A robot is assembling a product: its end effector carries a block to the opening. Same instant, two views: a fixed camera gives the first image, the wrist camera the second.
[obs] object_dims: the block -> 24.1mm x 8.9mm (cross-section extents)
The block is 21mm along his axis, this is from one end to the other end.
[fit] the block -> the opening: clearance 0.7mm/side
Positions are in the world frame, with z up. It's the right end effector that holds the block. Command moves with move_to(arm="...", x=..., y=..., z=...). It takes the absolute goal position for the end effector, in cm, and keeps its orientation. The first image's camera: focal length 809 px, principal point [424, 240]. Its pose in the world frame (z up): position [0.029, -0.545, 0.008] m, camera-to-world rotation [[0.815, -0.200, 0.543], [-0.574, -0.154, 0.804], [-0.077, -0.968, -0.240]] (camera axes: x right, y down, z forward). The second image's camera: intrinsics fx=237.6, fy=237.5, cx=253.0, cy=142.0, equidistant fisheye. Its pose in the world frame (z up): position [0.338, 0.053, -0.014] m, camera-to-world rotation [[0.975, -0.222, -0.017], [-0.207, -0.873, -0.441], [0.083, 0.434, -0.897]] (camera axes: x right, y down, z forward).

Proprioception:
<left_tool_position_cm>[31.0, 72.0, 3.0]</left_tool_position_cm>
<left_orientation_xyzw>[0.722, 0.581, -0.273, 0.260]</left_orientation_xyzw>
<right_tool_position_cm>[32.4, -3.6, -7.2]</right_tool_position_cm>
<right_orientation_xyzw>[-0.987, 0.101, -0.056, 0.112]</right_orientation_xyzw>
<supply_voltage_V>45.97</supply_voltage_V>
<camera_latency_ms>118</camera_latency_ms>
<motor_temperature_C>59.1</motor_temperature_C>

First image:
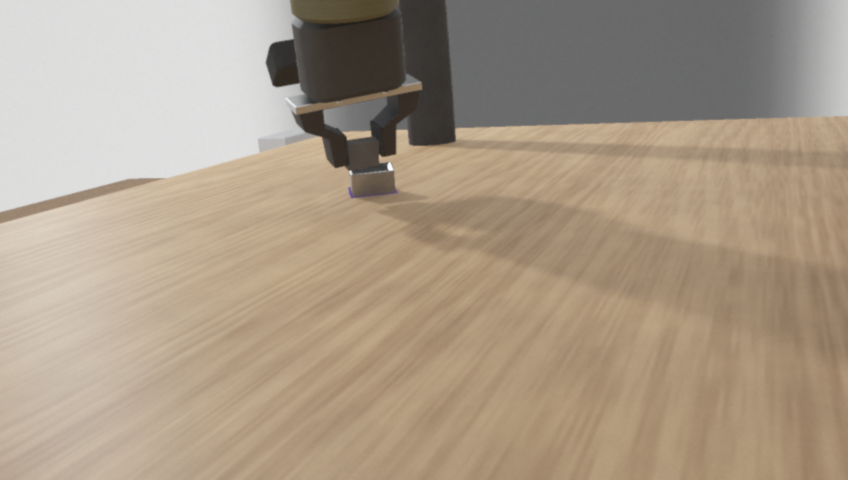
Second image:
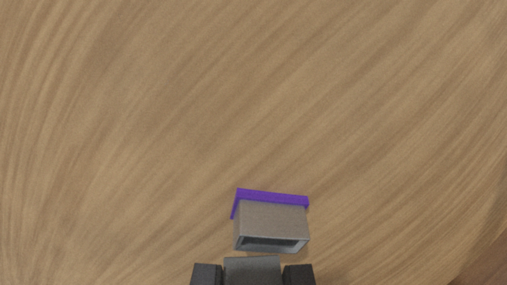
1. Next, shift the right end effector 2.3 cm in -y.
move_to(arm="right", x=32.4, y=-5.9, z=-7.2)
